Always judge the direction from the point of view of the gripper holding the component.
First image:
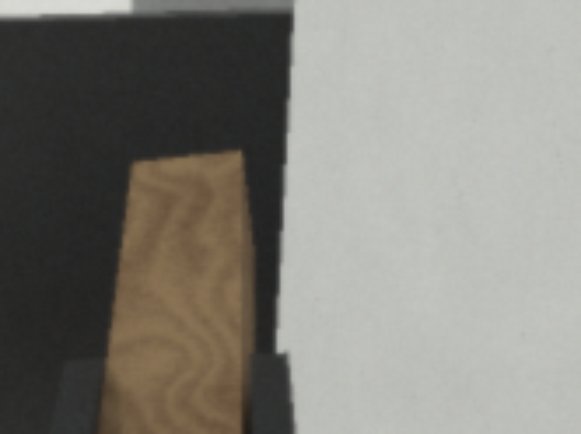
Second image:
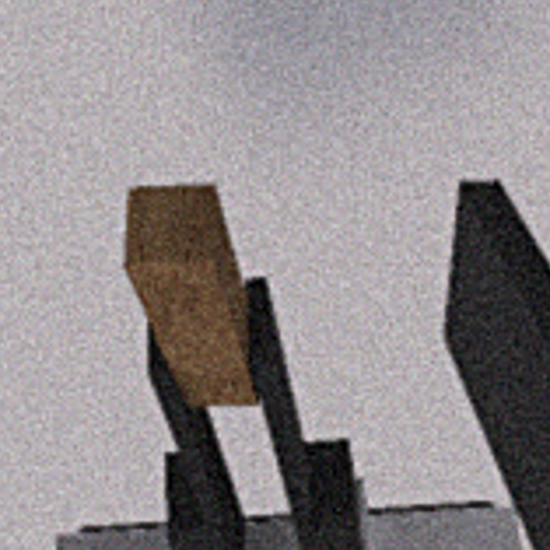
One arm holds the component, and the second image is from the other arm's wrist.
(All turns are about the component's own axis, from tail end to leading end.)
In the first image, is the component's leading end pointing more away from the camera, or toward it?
Away
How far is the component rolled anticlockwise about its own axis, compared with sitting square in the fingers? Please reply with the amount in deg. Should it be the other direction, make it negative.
5
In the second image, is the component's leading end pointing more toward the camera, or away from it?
Toward
